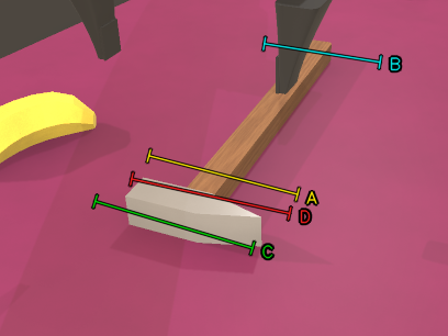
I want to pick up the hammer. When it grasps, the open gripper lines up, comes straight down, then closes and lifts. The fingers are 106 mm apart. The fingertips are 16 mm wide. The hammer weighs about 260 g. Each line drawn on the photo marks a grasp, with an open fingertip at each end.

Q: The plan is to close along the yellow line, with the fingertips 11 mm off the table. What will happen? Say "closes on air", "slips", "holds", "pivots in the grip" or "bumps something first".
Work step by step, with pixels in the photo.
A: Open fingertips: (148, 155) and (297, 194)
Way in: clear.
The fingers overlap it by 4 mm from their tips.
Width at the pads: 19 mm
Once gripped, the pads press on it head-on.
Weight: about 260 g
Center of mass: (201, 192), 21 mm horizontally from the middle of where it's gripped
The pads can hold that.
Answer: holds
